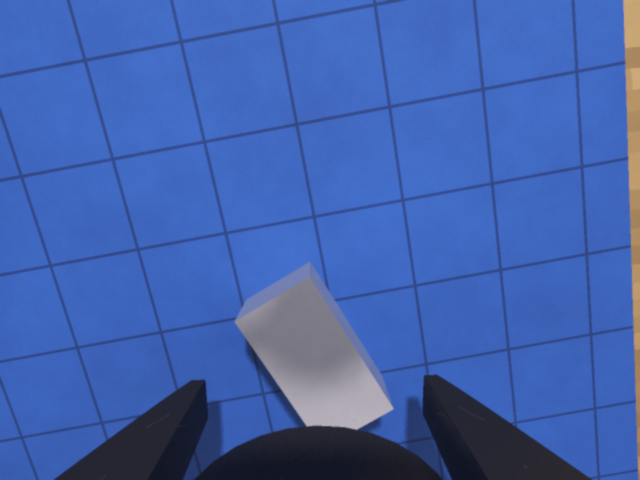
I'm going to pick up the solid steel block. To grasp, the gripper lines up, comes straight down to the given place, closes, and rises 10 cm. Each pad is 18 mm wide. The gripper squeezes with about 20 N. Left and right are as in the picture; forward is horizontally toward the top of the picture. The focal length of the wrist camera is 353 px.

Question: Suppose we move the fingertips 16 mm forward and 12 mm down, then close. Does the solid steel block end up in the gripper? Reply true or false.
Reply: true

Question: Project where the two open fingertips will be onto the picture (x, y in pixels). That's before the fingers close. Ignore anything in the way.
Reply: [214, 348] and [417, 344]

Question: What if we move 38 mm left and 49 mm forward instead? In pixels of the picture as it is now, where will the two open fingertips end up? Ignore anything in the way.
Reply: [100, 282] and [331, 278]

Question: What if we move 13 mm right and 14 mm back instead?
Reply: [240, 427] and [452, 422]

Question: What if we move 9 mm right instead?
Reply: [229, 398] and [445, 393]

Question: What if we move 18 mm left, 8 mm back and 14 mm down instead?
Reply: [177, 397] and [374, 392]
